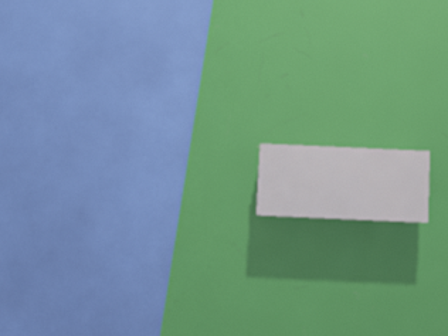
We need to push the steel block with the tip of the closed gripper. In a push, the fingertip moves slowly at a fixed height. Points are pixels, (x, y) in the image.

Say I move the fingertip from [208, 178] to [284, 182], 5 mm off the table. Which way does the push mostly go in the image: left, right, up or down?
right

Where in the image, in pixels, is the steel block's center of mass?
[342, 183]

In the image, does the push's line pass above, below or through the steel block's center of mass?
Through it

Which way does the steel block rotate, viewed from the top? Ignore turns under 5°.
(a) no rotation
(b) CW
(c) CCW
a
